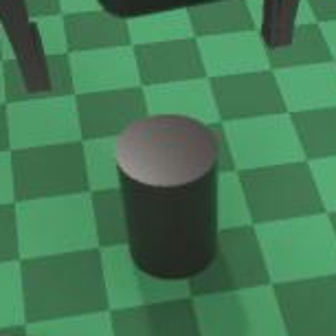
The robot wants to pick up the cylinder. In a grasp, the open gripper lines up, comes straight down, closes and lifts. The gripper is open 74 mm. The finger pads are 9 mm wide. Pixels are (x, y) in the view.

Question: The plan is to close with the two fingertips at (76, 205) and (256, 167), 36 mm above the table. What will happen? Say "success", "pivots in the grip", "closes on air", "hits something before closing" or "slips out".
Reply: success
